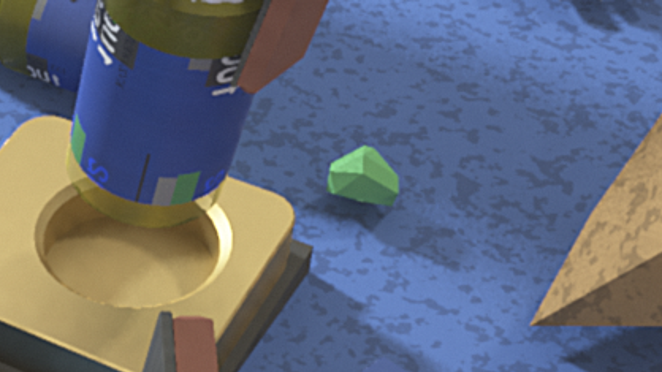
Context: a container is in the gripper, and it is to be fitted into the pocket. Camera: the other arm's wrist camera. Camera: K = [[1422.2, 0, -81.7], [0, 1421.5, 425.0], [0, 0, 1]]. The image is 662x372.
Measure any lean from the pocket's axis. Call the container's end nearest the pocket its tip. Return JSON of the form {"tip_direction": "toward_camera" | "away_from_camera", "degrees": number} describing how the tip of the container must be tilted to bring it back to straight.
{"tip_direction": "toward_camera", "degrees": 3.1}
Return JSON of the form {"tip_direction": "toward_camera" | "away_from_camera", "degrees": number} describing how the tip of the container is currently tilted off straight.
{"tip_direction": "away_from_camera", "degrees": 3.1}
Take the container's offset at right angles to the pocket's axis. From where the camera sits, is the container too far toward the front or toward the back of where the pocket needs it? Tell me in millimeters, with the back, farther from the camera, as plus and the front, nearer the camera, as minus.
-2.3 mm
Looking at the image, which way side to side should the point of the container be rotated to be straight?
Right
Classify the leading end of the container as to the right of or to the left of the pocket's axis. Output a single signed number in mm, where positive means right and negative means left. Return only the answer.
1.3
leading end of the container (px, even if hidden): (143, 175)
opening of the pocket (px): (132, 235)
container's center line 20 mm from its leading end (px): (162, 101)
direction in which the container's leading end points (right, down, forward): [-0.06, 0.56, 0.83]
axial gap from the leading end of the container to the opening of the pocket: 19.5 mm
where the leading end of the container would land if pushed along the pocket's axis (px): (137, 243)
